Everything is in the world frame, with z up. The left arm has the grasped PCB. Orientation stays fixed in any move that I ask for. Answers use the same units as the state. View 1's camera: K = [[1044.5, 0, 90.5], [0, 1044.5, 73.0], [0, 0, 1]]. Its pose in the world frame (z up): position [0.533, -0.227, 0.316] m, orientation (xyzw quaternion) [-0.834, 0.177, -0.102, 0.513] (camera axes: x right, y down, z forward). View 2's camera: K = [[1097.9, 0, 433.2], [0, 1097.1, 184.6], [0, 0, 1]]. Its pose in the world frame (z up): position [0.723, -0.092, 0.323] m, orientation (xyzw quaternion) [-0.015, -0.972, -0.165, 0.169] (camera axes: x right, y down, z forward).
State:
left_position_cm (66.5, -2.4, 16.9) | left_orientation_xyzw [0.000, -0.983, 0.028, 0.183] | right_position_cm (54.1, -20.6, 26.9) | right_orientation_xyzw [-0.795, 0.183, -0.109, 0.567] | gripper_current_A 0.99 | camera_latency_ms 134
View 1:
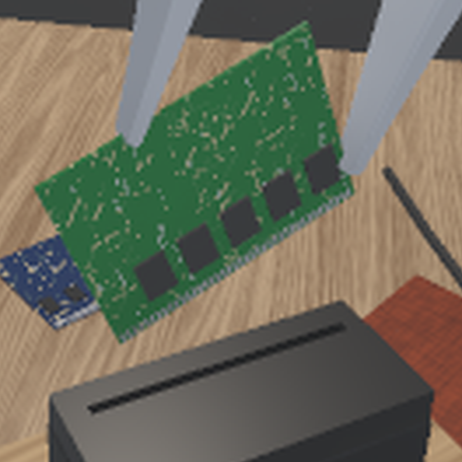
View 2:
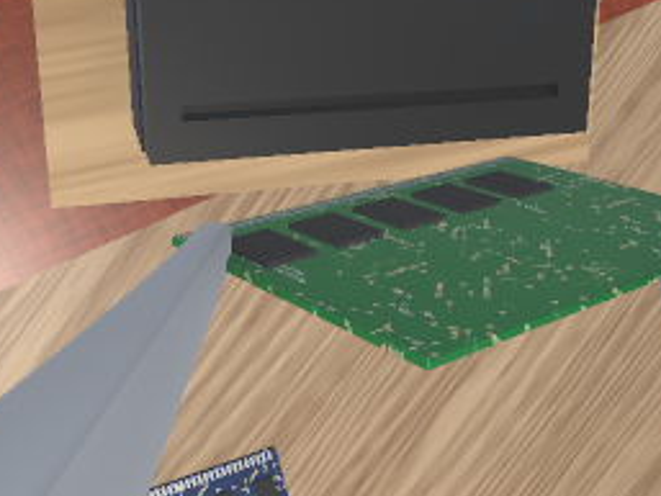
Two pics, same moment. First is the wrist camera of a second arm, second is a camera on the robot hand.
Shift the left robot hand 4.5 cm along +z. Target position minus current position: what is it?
(0.0, 0.0, 4.5)
